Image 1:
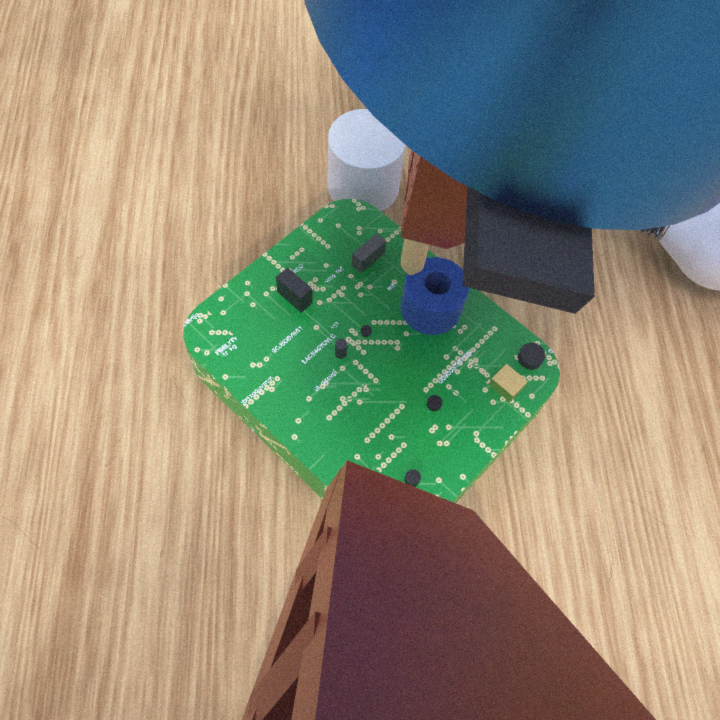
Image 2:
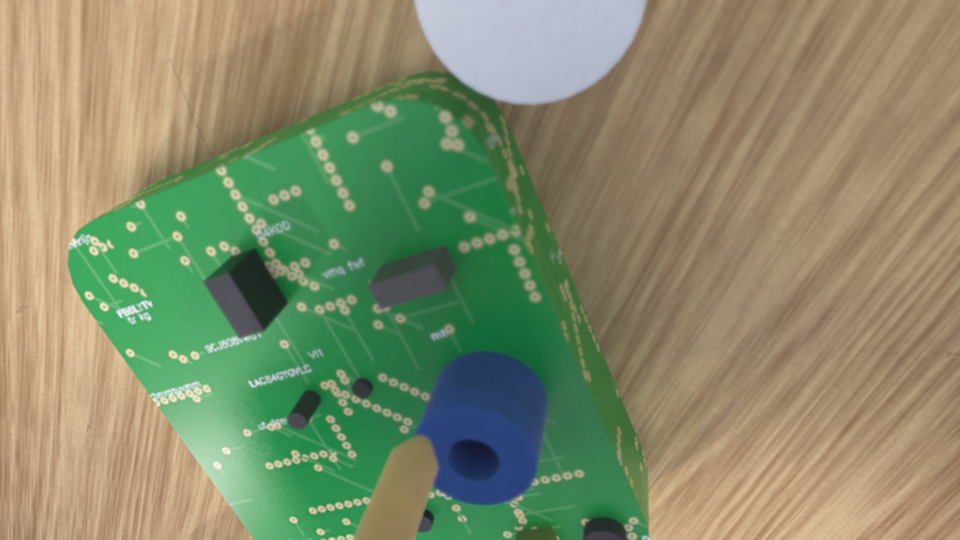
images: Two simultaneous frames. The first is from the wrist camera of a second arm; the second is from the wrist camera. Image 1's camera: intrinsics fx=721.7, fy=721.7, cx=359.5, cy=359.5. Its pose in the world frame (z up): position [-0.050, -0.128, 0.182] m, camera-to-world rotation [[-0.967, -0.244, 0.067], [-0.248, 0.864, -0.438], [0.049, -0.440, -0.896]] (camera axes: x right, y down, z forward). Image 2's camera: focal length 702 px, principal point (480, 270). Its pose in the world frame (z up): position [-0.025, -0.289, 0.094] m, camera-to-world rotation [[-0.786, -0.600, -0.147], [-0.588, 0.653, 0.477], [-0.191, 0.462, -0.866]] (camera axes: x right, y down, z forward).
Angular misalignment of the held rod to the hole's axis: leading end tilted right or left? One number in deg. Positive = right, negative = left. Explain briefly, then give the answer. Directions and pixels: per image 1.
Leading end at (410, 271)
10 mm back along its center line: (415, 247)
If it were straight, that would be at (415, 247)
The difference has a component of 0.0 px right
At about 4.2 px/mm, that's 0.0 / 4.2 = 0.0 mm
Its tail end leans asin(0.0 / 10) = 0° that way
Answer: 0
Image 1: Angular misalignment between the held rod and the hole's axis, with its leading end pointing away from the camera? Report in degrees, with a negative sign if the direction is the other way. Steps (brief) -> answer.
If it were straight, the held rod would be seen about 34° from end-on
It's seen about 34° from end-on
Its tail end leans 34 - 34 = 0°
Answer: 0
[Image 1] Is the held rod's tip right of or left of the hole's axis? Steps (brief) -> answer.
Leading end at (410, 271), hole at (437, 283)
Gap along the axis ≈ 2.7 mm
Pushed straight in, it lands at (409, 276)
Its miss has a component of 28.7 px left
Scale that way ≈ 3.95 px/mm
Offset = 28.7 / 3.95 = 7.3 mm
Answer: left
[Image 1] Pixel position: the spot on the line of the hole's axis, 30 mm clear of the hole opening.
(457, 208)
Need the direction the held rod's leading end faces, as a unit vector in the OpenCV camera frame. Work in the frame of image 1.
[-0.05, 0.44, 0.90]
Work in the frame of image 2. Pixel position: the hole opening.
(473, 460)
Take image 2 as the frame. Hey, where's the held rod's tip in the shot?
(421, 442)
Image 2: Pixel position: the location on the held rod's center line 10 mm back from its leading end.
(397, 504)
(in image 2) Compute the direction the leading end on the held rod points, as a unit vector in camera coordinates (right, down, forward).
[0.19, -0.46, 0.87]
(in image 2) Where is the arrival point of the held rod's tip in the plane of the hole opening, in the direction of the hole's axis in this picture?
(427, 428)
